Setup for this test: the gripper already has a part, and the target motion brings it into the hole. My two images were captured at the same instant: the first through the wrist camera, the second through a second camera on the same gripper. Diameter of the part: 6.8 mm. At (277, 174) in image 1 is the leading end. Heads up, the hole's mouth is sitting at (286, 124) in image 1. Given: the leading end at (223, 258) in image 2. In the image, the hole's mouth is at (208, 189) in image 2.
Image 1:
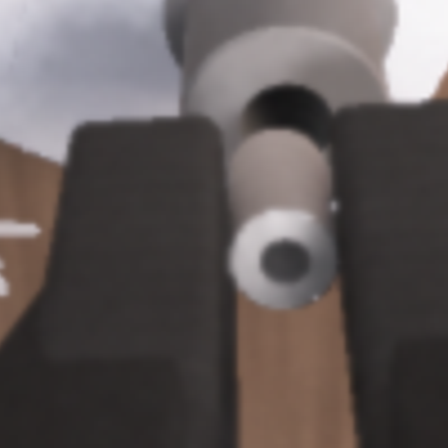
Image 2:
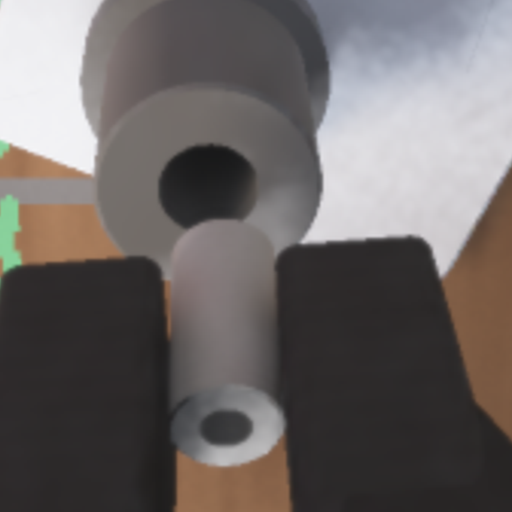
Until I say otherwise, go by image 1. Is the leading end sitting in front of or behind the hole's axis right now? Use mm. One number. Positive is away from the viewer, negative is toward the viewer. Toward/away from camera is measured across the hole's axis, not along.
-0.9
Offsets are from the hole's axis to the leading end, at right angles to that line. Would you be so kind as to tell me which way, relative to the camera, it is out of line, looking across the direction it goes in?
Toward the camera
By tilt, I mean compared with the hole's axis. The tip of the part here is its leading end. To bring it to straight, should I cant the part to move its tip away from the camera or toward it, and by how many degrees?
Tip toward the camera, 11°
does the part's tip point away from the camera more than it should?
yes
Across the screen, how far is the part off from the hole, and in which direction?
0.9 mm to the left
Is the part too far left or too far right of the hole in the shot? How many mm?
Left, 0.9 mm
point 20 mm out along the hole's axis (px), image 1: (296, 282)
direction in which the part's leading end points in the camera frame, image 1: [-0.14, -0.19, 0.97]
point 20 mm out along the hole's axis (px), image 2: (212, 347)
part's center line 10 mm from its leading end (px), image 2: (225, 368)
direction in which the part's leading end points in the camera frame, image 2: [-0.10, -0.55, 0.83]
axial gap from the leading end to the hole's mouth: 8.3 mm
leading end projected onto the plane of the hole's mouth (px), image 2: (221, 199)
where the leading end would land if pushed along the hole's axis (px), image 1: (274, 115)
